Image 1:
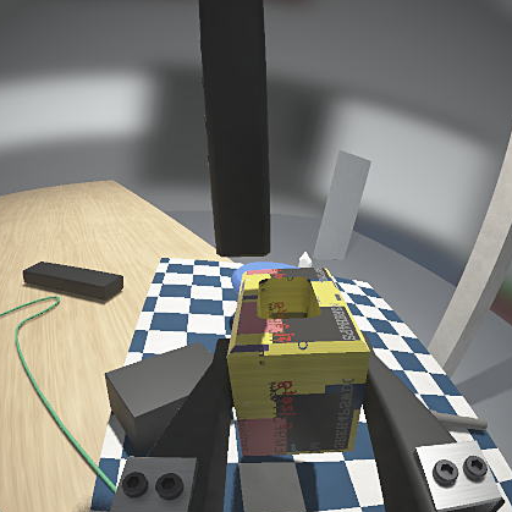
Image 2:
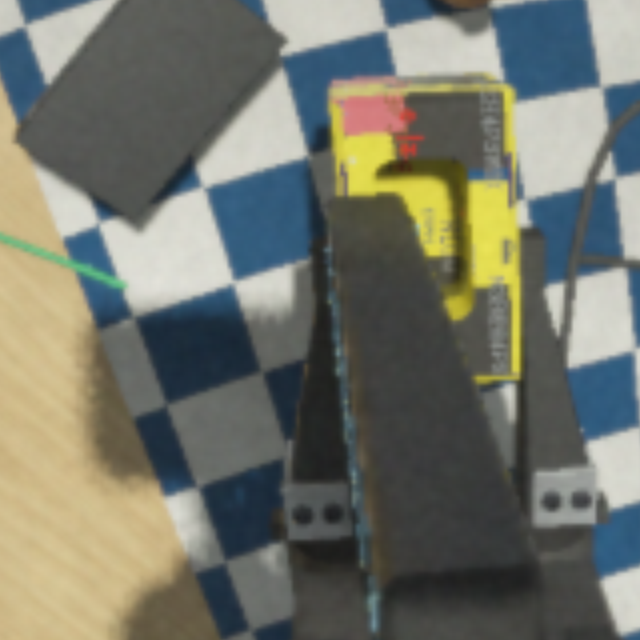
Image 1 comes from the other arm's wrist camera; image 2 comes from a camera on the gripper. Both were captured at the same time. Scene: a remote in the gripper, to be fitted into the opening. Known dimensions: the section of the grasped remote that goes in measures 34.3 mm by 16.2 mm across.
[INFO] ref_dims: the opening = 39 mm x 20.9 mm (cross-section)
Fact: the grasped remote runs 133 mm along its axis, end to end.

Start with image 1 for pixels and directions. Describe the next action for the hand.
Swing the remote's back end 3° left and 4° to the far side, pivoting on its tip. Move the remote 12.8 mm right. Then push it straight in.
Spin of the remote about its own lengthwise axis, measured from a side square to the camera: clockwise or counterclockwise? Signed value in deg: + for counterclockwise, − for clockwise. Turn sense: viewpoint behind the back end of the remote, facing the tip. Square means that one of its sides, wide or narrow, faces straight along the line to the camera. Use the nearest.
-4
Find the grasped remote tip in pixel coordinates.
[246, 241]
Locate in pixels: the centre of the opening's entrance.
[286, 294]
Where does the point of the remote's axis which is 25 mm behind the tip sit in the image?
[242, 169]
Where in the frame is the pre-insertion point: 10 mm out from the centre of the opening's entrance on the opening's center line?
[285, 268]
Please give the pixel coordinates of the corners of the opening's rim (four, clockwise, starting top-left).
[258, 278], [308, 276], [323, 317], [256, 320]
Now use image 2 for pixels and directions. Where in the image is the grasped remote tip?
[370, 269]
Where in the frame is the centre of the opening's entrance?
[425, 241]
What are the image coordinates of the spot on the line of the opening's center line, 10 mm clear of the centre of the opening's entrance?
[428, 252]
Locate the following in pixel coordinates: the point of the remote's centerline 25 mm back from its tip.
[380, 313]
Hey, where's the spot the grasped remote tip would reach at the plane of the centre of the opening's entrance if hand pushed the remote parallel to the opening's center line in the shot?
[368, 245]
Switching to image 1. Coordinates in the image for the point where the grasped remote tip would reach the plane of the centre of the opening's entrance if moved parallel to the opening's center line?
[251, 297]
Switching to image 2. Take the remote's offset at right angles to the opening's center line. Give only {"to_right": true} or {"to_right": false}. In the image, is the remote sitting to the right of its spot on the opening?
{"to_right": false}
